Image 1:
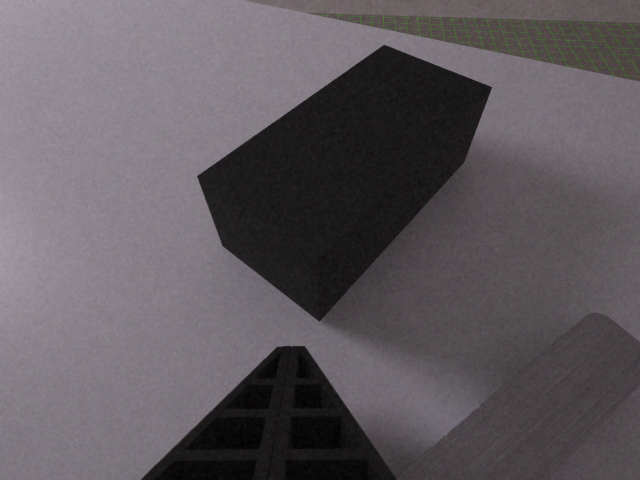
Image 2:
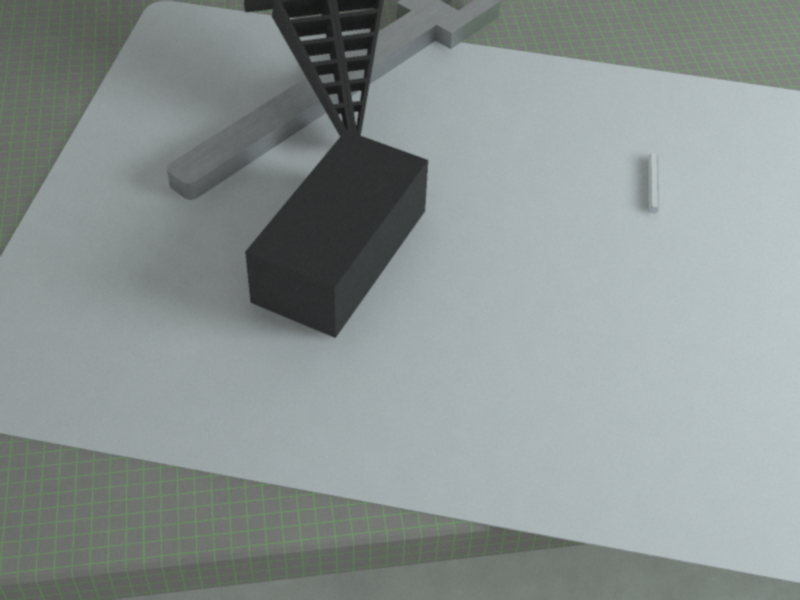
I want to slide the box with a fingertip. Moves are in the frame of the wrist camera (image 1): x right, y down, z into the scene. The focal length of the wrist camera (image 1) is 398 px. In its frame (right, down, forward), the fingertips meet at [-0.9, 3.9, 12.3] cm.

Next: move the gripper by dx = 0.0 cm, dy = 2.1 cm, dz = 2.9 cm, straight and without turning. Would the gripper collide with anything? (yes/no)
yes

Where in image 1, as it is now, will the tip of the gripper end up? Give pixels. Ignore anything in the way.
[298, 397]

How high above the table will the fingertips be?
-2.2 cm
